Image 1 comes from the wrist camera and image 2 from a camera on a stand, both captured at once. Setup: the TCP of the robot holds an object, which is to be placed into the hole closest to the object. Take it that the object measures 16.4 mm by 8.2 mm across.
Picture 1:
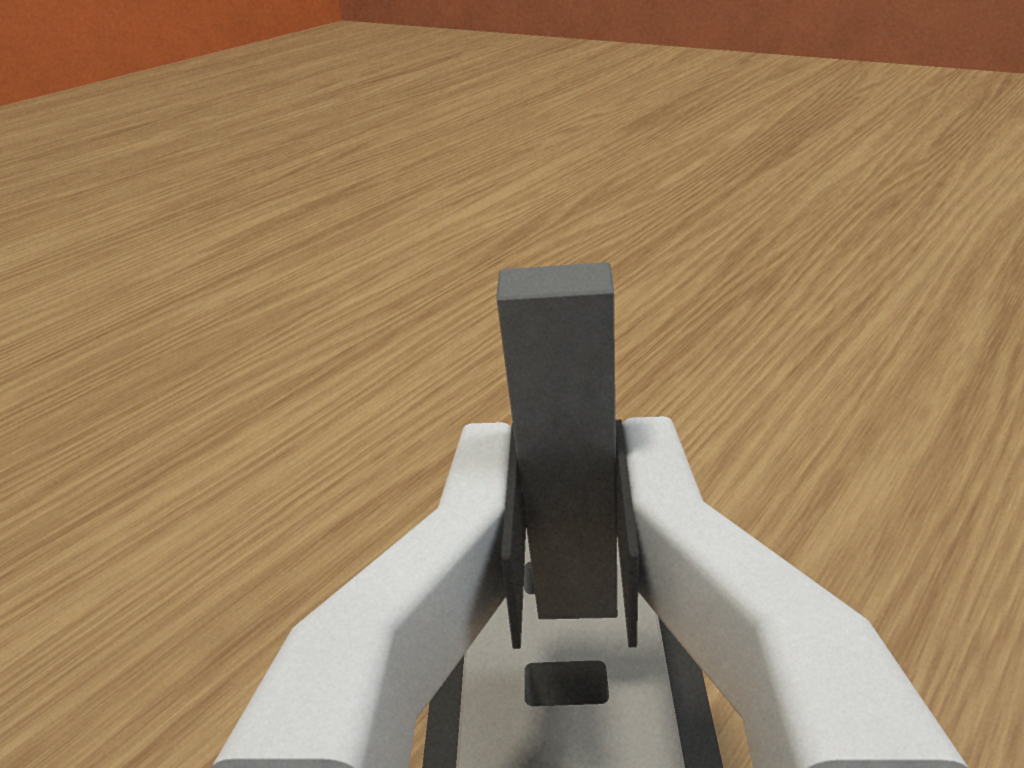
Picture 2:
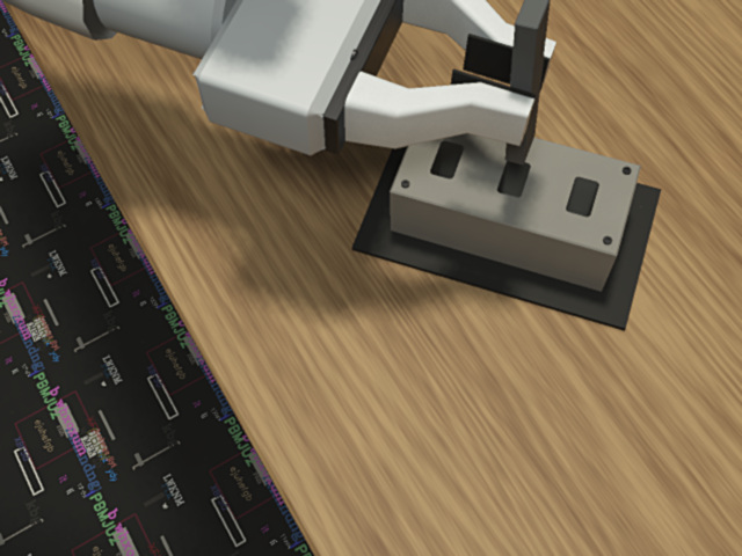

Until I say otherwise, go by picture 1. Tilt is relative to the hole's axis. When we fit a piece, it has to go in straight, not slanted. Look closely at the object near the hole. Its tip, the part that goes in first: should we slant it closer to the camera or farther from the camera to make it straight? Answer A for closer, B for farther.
A
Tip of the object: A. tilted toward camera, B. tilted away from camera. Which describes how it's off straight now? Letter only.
B
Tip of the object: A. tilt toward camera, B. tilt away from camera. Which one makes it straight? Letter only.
A
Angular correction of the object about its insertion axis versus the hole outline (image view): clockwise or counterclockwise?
counterclockwise
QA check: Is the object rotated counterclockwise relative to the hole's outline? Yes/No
No
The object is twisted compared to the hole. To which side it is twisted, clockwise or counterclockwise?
Clockwise
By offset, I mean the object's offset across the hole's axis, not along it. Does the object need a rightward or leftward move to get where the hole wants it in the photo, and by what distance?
Leftward, 3.5 mm
